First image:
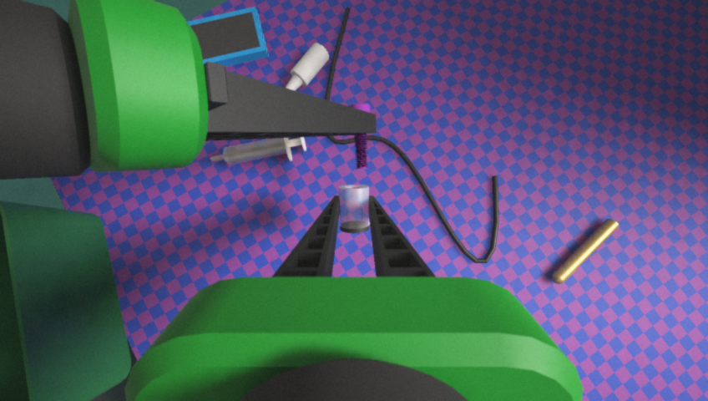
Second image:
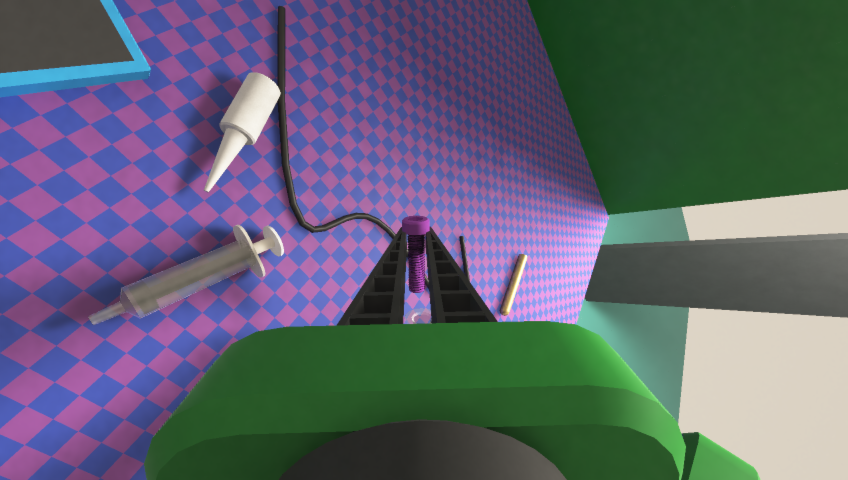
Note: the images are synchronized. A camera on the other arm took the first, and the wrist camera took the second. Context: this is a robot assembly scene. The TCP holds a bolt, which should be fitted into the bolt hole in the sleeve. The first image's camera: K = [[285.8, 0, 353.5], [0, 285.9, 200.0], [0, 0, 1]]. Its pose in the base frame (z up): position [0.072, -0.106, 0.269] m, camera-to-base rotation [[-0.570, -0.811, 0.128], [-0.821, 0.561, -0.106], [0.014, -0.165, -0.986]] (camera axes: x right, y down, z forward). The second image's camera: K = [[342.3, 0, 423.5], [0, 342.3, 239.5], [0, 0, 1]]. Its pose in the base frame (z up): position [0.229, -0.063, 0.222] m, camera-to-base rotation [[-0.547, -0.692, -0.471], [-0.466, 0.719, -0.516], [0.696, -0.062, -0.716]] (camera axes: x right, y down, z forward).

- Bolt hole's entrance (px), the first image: (353, 186)
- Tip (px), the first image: (361, 168)
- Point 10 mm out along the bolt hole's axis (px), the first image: (353, 172)
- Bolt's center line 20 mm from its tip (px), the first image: (360, 140)
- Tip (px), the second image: (416, 289)
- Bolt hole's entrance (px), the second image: (422, 318)
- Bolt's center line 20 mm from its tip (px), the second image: (416, 258)
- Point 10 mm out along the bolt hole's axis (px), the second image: (423, 303)
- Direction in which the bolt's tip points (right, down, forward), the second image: [0.01, 0.94, 0.33]
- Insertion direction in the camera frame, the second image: [-0.05, 0.93, 0.36]
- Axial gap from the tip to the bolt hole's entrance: 11 mm
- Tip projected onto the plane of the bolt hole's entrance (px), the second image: (416, 305)
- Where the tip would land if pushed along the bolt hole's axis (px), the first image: (362, 184)
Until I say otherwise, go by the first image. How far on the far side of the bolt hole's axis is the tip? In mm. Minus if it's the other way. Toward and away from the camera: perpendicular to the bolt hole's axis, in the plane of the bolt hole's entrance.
12
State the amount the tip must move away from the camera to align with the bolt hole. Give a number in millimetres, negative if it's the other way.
-12
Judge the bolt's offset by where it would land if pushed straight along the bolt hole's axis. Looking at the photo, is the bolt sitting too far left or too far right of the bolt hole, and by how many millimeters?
Too far right, 6 mm
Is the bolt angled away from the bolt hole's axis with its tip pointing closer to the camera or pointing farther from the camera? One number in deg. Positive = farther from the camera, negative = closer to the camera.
-4
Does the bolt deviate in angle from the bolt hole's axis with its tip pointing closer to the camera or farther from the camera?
Closer
